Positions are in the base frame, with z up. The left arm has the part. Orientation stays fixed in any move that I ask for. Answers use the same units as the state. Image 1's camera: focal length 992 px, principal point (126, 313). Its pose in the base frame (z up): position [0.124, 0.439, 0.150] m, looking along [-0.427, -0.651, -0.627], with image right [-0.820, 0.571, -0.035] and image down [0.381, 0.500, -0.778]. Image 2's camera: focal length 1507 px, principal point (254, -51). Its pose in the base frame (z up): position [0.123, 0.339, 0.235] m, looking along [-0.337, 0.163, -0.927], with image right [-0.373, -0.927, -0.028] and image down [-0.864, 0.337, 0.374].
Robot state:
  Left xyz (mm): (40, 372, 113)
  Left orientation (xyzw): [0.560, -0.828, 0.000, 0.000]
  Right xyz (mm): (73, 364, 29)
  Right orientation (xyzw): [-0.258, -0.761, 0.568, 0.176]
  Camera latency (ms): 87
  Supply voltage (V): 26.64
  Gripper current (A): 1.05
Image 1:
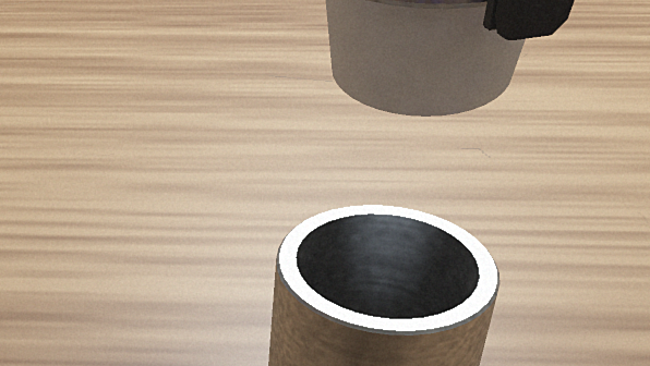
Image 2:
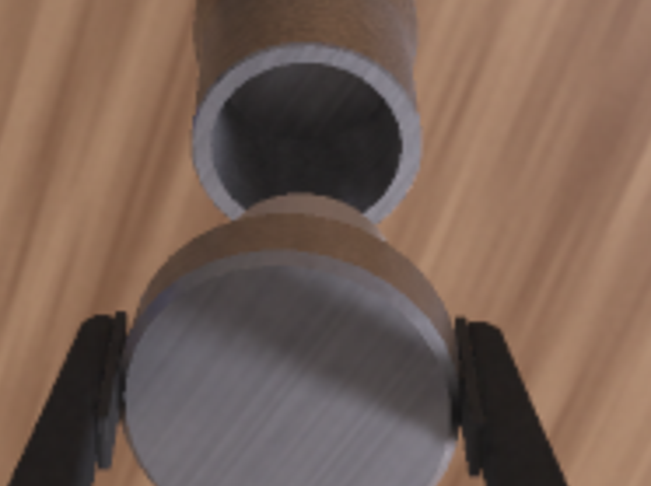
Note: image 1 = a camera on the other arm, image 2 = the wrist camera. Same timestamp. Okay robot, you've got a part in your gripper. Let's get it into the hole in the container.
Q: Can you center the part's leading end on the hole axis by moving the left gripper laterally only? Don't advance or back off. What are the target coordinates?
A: (40, 372, 113)

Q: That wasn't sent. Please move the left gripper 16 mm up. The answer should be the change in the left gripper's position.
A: (0, 0, 16)
